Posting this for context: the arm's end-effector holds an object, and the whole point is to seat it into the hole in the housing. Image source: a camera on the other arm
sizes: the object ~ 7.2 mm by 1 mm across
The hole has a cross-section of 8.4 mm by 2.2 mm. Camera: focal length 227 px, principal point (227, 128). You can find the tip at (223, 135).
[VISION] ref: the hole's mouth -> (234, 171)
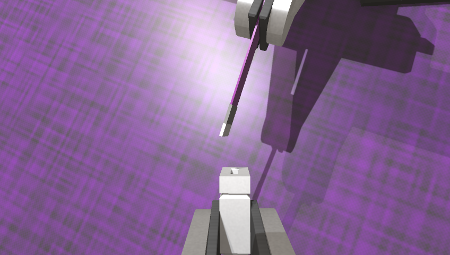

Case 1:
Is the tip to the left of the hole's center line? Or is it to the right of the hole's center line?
left
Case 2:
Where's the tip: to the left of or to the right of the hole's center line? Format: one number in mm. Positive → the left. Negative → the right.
+3.5
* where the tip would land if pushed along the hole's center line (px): (224, 172)
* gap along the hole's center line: 11.6 mm
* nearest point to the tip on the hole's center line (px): (234, 135)
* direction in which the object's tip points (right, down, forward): [-0.31, 0.95, 0.07]
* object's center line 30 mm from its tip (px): (253, 43)
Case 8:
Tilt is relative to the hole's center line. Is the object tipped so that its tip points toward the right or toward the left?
Its tip points toward the left.
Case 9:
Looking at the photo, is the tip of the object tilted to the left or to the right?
To the left.
